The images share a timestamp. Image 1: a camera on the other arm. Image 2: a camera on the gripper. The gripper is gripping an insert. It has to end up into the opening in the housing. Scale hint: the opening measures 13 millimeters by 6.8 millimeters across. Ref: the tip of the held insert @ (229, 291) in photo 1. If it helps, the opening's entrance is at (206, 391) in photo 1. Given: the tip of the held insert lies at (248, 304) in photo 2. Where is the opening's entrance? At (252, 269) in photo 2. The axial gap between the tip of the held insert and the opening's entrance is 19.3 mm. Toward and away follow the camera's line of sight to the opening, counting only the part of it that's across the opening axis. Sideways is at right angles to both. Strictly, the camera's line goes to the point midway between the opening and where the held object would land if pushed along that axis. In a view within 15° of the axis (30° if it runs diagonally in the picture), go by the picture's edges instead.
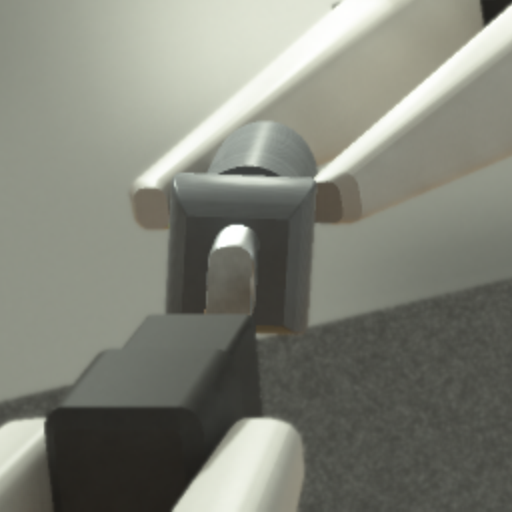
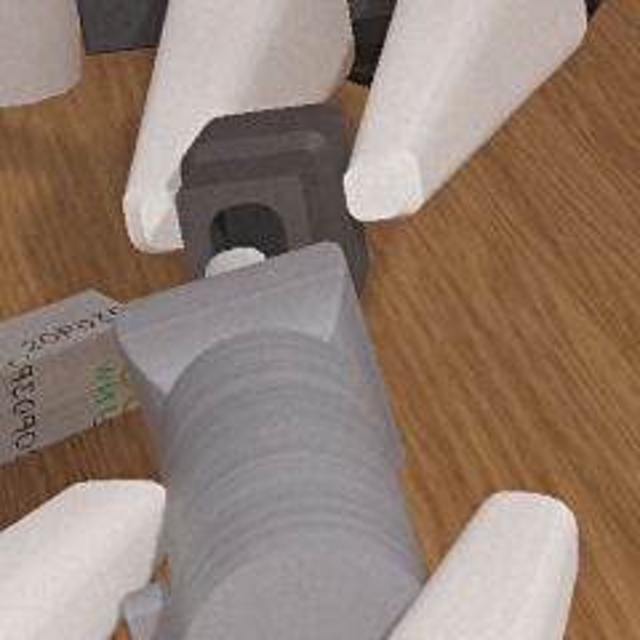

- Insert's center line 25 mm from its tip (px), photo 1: (246, 237)
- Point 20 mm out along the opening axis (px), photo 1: (258, 310)
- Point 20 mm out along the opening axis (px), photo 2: (215, 342)
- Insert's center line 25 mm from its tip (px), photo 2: (272, 436)
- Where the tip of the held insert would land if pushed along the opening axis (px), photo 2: (280, 237)
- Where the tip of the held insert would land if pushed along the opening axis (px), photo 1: (175, 367)

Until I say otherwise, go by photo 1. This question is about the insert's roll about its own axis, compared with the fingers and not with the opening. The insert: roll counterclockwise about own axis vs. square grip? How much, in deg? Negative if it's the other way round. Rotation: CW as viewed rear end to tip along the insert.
+11

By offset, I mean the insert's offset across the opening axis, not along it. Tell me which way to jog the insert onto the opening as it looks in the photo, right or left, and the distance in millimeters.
Right, 4.1 millimeters

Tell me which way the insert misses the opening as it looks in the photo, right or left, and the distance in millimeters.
Left, 4.1 millimeters

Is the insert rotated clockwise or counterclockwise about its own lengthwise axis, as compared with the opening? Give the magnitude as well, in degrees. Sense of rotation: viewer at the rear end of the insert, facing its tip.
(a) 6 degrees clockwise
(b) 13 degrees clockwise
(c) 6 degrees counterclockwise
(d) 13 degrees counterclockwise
c

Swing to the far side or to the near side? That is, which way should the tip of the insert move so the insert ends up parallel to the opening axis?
Far side

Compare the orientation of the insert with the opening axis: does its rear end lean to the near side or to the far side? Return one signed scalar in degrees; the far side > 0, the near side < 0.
+13

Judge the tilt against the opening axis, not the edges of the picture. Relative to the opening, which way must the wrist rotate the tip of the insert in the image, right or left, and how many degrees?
Left, 5 degrees

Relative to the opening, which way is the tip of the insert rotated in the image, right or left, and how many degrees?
Right, 5 degrees
